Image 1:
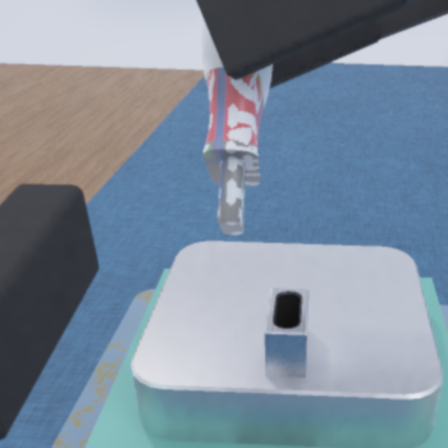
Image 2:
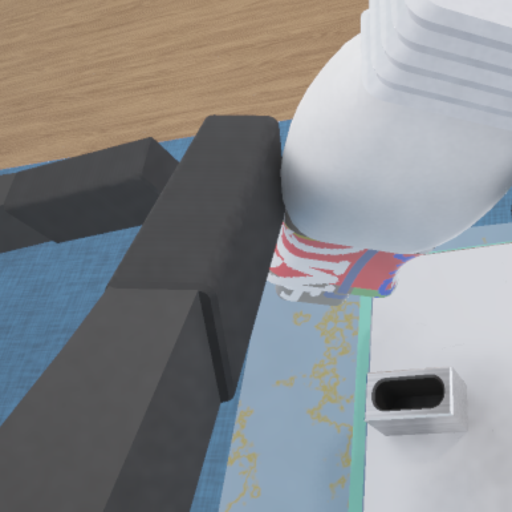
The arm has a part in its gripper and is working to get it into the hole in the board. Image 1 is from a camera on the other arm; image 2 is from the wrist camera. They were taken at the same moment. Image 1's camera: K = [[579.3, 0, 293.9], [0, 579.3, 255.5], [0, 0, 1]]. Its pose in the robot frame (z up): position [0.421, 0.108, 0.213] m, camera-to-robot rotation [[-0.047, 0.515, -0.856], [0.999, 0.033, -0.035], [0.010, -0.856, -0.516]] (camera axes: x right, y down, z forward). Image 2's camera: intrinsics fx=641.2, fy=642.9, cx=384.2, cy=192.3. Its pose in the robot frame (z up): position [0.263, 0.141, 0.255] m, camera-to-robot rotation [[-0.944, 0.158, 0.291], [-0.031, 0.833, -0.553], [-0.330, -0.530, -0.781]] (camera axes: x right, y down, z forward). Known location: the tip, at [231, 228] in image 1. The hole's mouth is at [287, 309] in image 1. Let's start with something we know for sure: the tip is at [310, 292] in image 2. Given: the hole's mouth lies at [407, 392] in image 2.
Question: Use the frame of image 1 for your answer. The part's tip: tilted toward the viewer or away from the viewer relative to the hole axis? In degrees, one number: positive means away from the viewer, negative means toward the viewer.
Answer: -40
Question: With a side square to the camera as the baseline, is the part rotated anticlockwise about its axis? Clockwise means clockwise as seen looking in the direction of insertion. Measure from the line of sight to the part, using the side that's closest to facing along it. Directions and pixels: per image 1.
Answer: no
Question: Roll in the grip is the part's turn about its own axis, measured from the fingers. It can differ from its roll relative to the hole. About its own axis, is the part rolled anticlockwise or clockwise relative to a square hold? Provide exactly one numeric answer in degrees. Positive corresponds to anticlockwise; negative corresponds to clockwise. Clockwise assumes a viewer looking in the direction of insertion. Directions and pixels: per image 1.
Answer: +4
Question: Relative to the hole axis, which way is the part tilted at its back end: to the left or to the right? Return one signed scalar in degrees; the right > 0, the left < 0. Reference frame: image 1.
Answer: +3
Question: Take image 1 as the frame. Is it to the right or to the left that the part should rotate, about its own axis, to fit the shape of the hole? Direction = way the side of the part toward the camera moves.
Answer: left
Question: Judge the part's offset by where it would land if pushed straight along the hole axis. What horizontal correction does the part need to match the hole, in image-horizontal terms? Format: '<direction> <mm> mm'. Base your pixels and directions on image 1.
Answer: right 12.5 mm
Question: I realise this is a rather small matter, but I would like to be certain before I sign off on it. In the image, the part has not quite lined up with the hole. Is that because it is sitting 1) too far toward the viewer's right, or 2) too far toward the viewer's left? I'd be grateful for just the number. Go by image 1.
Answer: 2
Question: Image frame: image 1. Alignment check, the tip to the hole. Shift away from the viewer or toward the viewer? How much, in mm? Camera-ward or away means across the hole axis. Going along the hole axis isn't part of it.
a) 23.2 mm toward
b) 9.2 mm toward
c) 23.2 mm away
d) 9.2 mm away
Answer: d
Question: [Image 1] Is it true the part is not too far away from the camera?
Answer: Yes
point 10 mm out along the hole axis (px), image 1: [288, 275]
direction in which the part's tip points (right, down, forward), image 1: [-0.02, 0.99, -0.16]
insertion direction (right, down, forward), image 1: [-0.01, 0.86, 0.52]
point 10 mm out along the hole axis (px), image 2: [392, 378]
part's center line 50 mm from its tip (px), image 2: [415, 135]
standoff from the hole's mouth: 28.1 mm
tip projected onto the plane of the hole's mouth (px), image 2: [363, 344]
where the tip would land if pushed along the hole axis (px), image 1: [236, 333]
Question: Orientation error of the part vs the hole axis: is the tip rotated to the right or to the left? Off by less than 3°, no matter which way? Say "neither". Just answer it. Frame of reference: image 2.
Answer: left
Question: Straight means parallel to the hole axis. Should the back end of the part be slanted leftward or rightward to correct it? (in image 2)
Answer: It should be slanted leftward.
